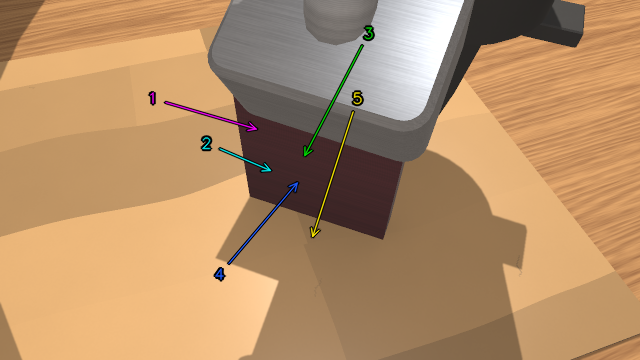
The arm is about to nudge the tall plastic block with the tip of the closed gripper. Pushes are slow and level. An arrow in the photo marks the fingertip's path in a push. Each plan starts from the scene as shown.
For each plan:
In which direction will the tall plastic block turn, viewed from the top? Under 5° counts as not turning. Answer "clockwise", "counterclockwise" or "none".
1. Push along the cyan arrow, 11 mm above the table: none
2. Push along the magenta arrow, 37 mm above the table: none
